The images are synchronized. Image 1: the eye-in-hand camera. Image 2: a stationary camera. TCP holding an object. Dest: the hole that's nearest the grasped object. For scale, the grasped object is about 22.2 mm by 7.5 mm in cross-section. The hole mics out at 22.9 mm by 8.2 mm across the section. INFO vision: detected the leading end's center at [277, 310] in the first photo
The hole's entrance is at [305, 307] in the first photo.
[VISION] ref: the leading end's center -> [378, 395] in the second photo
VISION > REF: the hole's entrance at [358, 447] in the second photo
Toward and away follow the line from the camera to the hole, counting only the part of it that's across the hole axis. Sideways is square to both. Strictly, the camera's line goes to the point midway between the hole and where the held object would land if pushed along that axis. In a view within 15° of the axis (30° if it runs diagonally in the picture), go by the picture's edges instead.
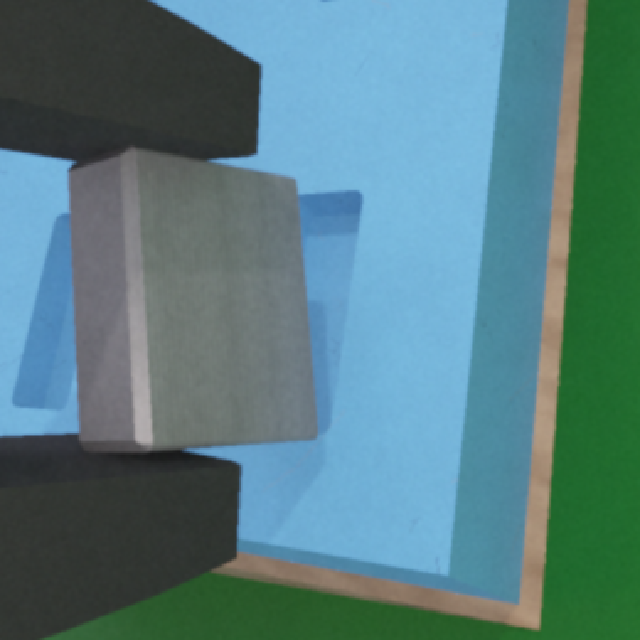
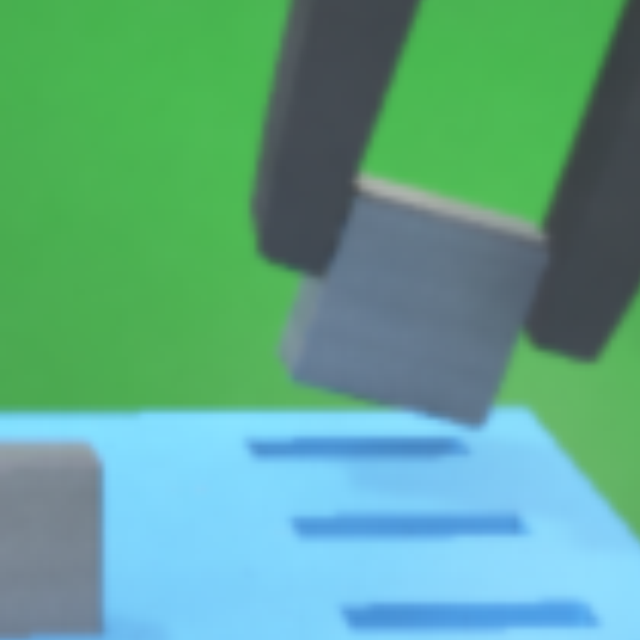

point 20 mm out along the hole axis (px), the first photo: [183, 223]
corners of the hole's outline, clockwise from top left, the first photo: [284, 195], [364, 189], [329, 436], [245, 428]
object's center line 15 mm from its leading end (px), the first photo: [156, 302]
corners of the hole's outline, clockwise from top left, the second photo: [243, 438], [458, 436], [474, 456], [254, 459]
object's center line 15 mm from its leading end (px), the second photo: [428, 261]
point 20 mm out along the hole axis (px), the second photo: [364, 254]
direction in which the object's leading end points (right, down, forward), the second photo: [-0.33, 0.85, 0.41]
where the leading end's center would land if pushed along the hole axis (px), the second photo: [376, 446]
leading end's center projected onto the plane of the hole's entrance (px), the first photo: [306, 329]
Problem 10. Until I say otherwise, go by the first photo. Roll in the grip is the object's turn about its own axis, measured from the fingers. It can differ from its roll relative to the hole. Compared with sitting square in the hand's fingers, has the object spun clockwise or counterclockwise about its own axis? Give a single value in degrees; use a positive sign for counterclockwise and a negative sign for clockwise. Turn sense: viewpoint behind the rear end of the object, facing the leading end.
9.0
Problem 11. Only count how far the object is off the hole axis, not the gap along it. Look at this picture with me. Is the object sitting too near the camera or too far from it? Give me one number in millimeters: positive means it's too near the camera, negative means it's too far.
+1.4 mm
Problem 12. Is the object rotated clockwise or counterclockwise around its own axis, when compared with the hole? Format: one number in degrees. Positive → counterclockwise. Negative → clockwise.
5.0
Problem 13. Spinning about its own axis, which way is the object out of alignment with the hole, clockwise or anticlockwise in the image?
It's out anticlockwise.
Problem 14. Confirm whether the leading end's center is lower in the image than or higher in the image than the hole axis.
lower
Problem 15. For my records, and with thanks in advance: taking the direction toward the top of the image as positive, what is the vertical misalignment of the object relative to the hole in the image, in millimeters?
-1.5 mm
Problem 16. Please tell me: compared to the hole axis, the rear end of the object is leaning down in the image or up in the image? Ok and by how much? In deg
down, 18.0 degrees
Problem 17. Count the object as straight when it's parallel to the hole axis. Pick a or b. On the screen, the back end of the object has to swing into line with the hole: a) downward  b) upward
b
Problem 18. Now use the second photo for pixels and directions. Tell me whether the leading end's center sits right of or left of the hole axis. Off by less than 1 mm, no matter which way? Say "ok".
right
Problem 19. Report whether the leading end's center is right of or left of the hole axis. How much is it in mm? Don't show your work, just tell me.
right, 1.9 mm
